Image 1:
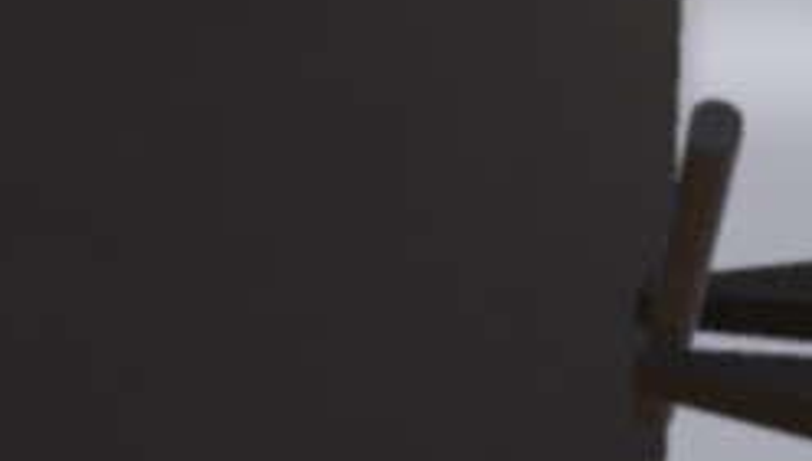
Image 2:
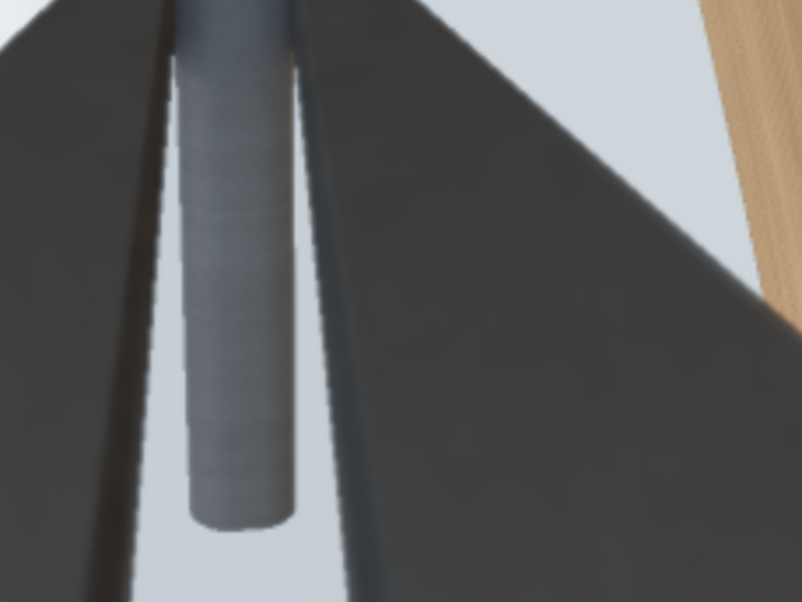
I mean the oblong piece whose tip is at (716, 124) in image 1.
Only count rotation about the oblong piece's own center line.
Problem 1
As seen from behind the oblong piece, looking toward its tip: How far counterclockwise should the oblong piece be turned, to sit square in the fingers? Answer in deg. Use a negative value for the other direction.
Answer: -5
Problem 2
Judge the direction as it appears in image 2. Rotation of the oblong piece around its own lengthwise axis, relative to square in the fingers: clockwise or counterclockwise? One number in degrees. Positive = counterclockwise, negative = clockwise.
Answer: +5
